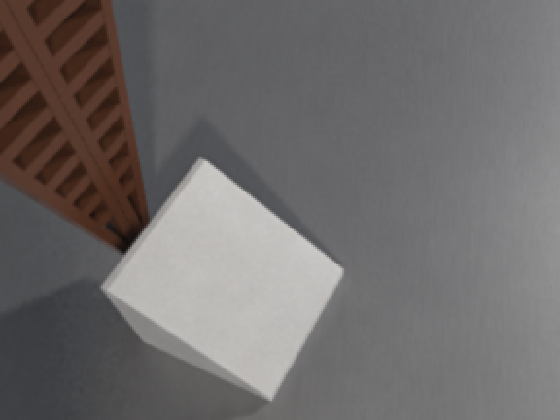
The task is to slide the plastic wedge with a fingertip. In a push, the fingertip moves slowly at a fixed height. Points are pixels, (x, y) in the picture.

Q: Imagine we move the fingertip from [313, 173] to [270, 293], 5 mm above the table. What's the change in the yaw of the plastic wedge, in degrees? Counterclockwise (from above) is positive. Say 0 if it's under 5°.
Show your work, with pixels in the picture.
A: In the picture, it goes mostly down.
The center of mass is at [220, 280]. Projected to the push's height, it's at [225, 291].
The push's line passes right of the center of mass.
Pushing down, right of the center of mass, turns it clockwise.
Answer: -26
